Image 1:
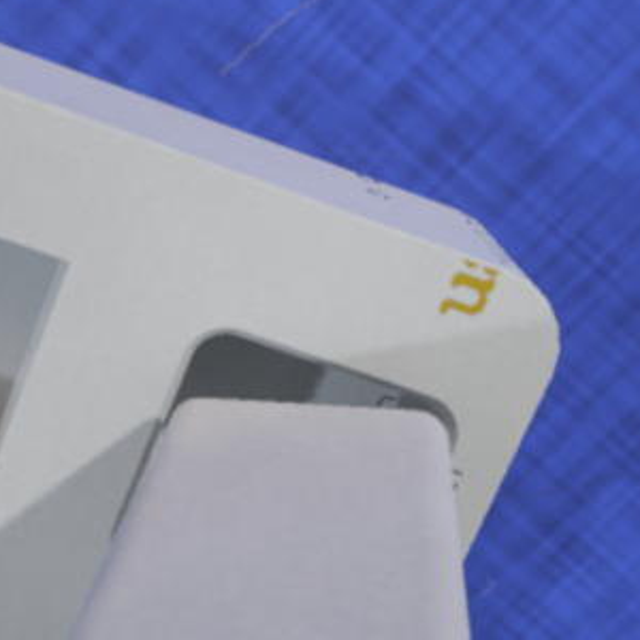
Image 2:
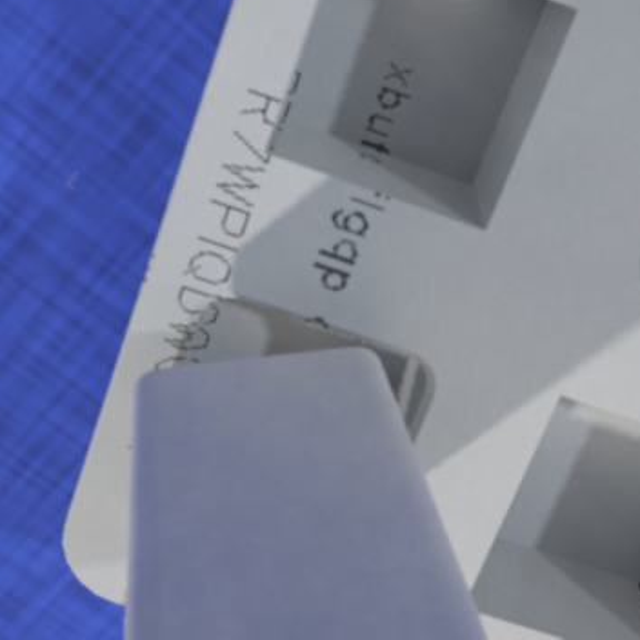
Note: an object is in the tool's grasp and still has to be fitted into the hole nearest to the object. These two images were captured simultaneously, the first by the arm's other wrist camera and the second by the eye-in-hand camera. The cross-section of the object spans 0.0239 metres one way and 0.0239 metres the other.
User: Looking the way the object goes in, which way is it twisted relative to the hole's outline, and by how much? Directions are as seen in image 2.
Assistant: Counterclockwise, 21°
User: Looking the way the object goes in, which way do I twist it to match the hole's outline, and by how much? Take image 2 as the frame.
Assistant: Clockwise, 21°
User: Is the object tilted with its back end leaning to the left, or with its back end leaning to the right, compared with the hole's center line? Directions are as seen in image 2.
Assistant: right
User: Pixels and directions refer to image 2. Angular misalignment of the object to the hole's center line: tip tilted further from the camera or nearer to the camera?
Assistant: nearer
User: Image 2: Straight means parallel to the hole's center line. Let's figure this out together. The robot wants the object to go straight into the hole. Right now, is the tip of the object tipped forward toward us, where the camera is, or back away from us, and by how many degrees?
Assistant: Forward toward us, 2 degrees.
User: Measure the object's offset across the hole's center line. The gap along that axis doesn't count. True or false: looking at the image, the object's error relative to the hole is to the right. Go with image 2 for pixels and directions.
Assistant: False
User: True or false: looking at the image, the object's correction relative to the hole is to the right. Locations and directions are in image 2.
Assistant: True
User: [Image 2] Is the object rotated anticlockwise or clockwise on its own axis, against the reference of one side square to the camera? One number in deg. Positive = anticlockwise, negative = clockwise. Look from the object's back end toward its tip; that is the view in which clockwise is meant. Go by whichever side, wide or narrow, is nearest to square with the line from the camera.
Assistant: -5
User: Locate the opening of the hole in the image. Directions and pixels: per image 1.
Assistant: [282, 489]
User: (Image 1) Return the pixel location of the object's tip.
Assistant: [306, 529]
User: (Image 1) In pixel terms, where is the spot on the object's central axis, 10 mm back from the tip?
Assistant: [298, 584]
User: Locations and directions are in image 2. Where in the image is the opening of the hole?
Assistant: [284, 432]
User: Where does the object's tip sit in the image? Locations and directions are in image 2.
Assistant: [263, 455]
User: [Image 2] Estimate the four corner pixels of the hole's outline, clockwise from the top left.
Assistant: [207, 292], [436, 368], [355, 561], [137, 494]
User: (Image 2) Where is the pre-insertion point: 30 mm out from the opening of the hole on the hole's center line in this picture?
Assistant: [251, 619]
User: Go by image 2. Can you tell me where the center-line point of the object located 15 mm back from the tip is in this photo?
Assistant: [279, 552]
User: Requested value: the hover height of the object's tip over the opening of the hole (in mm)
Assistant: 5.8
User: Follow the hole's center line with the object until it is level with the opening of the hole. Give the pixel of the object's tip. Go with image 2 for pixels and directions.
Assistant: [269, 427]
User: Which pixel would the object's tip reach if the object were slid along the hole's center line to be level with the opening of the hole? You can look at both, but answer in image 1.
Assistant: [298, 496]
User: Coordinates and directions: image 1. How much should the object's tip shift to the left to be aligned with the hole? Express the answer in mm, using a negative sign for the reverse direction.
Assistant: 1.4
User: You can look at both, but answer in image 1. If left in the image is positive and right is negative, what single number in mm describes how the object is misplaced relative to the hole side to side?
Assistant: -1.4 mm
